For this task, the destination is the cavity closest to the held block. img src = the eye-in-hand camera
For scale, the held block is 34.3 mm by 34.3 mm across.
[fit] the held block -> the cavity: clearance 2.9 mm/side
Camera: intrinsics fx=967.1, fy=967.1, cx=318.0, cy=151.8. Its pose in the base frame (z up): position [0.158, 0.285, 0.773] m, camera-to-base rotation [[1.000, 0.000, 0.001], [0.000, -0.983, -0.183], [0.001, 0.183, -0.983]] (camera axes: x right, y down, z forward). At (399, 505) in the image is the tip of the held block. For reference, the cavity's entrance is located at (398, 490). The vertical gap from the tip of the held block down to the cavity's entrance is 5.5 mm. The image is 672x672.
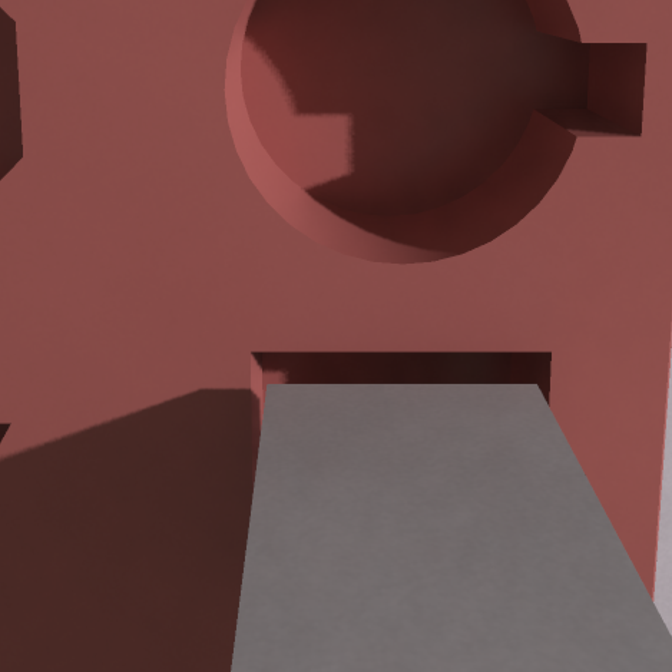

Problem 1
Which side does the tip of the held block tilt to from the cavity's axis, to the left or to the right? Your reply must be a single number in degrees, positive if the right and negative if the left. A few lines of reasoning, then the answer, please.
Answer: Tip at (399, 505)
20 mm back along its center line: (414, 602)
If it were straight, that would be at (414, 603)
The difference has a component of 0.1 px to the left
At about 9.03 px/mm, that's 0.1 / 9.03 = 0.0 mm
Its back end leans asin(0.0 / 20) = 0° that way
Answer: 0
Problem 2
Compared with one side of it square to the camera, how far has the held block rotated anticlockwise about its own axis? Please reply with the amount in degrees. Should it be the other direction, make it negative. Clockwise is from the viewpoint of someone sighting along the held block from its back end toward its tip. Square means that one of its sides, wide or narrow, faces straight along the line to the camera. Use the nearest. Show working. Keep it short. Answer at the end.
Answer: Across its tip, its midline runs from (273, 505) to (525, 505)
Square to the camera, that would run from (275, 522) to (524, 487)
So it's rolled about 9° clockwise
Answer: -9
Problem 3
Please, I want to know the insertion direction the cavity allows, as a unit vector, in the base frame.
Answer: [0.00, 0.00, -1.00]
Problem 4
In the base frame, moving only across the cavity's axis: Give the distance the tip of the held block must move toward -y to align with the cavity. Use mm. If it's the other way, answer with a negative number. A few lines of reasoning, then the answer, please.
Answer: Move to the right ≈ 0.2 mm, along [0.99, 0.16, 0.00]
Move further from the camera ≈ 1.1 mm, along [0.16, -0.99, 0.00]
y: 0.2 × 0.16 + 1.1 × -0.99 = -1.1 mm
Answer: 1.1
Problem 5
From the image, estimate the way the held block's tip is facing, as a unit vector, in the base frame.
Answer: [0.00, 0.00, -1.00]
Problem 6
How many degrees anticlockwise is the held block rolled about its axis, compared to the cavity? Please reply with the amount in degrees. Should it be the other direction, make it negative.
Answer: 0
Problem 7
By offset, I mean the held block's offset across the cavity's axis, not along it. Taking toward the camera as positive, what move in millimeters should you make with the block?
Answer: -1.1 mm
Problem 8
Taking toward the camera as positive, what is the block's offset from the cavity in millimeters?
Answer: 1.1 mm
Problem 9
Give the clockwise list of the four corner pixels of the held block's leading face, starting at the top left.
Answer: (272, 387), (530, 387), (520, 617), (274, 617)
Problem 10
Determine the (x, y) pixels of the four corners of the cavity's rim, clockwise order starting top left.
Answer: (250, 352), (551, 351), (539, 621), (254, 621)
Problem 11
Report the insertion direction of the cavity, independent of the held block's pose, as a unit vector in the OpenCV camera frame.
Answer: [0.00, -0.18, 0.98]
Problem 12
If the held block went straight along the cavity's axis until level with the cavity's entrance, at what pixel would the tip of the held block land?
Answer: (396, 483)
